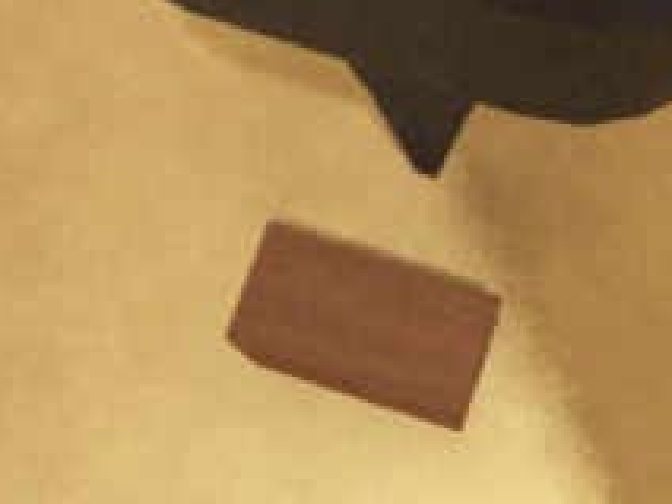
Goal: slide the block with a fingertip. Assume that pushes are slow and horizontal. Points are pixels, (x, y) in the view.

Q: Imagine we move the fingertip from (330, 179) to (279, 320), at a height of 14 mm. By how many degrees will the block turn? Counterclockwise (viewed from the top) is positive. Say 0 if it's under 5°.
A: 40
